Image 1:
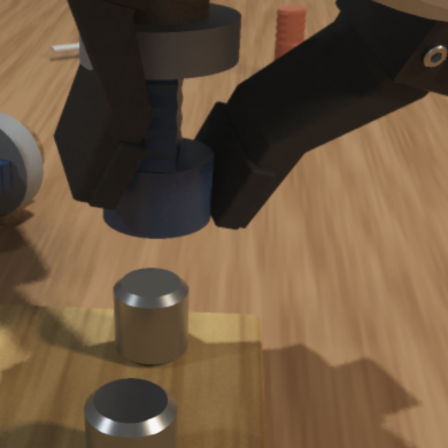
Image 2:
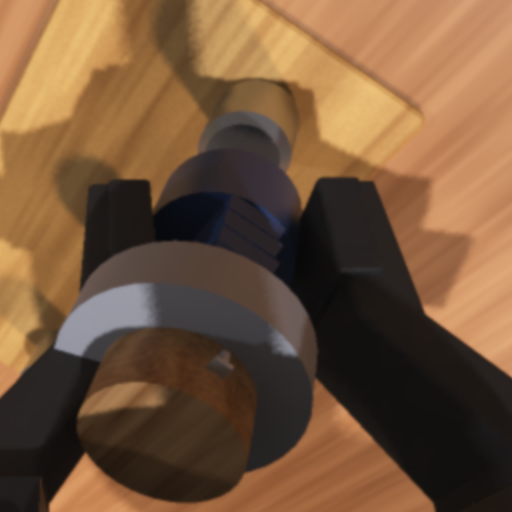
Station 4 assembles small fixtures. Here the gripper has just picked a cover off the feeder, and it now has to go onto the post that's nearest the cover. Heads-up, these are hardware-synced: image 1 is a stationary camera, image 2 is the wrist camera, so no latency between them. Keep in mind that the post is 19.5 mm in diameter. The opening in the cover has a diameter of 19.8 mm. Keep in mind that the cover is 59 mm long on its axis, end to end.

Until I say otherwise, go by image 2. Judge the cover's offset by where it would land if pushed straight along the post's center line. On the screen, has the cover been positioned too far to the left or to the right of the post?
It has been positioned too far to the right.
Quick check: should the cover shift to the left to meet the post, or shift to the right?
It should shift to the left.
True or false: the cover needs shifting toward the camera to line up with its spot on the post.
True
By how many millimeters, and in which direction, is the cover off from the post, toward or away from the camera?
1.2 mm away from the camera
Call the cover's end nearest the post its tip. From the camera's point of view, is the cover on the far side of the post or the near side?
The far side
